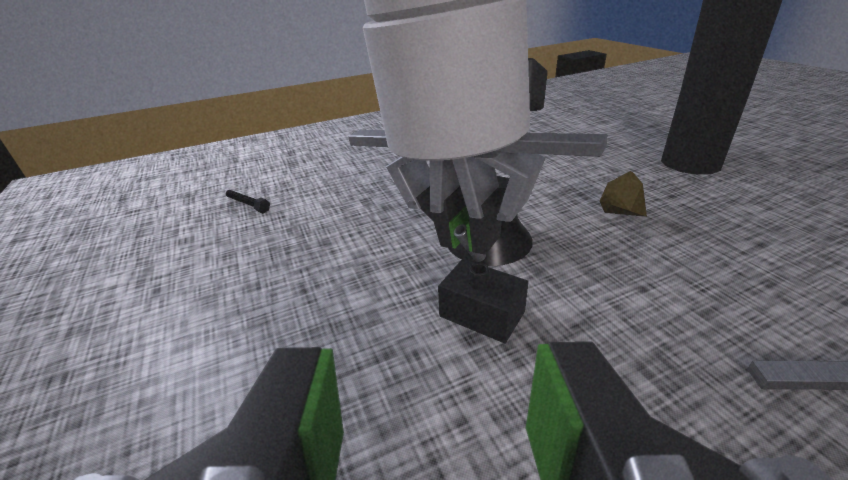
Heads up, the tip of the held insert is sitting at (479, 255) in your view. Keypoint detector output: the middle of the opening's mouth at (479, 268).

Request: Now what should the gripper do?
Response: Tilt the held insert's tail end 23 degrees right and 21 degrees to the far side, pivoting on its tip. Then guide it straight in.
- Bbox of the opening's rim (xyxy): [472, 264, 486, 272]
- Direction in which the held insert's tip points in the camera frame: [0.48, 0.53, 0.70]
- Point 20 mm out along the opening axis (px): (480, 240)
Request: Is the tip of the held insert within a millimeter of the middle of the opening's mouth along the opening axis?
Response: No
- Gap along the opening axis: 0.009 m
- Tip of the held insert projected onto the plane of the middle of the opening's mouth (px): (479, 268)
